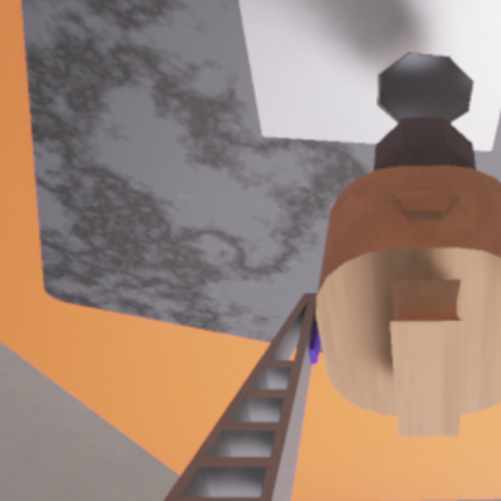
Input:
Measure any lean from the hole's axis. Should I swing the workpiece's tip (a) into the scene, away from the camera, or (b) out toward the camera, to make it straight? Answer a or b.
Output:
b

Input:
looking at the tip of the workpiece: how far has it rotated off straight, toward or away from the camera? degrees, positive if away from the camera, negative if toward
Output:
+13°

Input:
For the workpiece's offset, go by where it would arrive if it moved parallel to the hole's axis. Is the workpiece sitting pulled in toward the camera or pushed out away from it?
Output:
Pulled in toward the camera, 2.1 mm.

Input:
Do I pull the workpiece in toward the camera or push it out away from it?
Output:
Push it out away from the camera, 2.1 mm.
